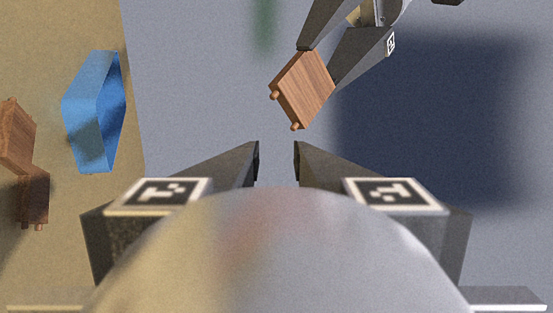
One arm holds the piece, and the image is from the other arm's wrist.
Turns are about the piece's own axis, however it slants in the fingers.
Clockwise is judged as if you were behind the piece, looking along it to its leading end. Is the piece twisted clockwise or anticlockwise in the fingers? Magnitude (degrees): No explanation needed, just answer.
Clockwise, 16°
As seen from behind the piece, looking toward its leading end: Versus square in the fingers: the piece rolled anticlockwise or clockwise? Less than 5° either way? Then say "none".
Clockwise
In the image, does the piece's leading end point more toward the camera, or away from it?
Toward
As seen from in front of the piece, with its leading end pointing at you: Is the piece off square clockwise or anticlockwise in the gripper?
Anticlockwise
